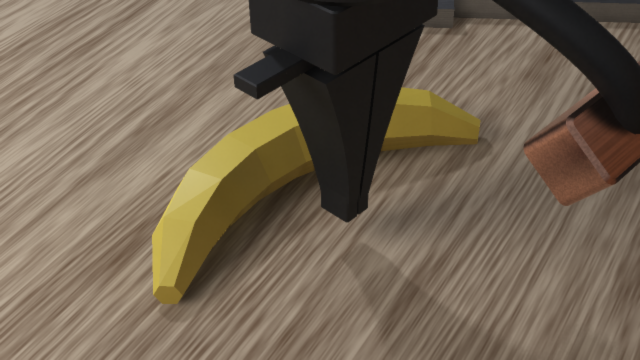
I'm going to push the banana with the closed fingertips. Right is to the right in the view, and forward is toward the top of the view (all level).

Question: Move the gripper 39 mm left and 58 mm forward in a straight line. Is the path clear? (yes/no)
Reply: no
